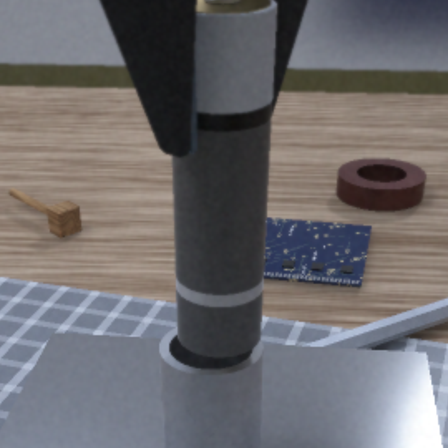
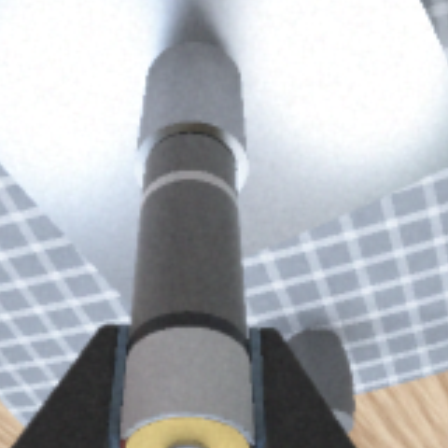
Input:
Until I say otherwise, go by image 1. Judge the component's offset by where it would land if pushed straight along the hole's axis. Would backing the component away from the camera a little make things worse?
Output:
No

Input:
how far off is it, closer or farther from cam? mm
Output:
closer, 1.1 mm

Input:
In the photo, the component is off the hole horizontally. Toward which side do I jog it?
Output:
The left side

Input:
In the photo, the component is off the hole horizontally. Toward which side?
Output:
The right side

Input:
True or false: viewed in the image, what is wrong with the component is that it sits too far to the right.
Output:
True

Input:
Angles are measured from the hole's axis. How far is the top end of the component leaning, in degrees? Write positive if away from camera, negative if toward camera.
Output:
-1.5°

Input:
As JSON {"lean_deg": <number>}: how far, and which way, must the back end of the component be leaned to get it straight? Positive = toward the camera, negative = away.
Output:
{"lean_deg": -1.5}

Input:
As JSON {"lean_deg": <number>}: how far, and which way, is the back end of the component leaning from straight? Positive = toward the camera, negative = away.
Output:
{"lean_deg": 1.5}
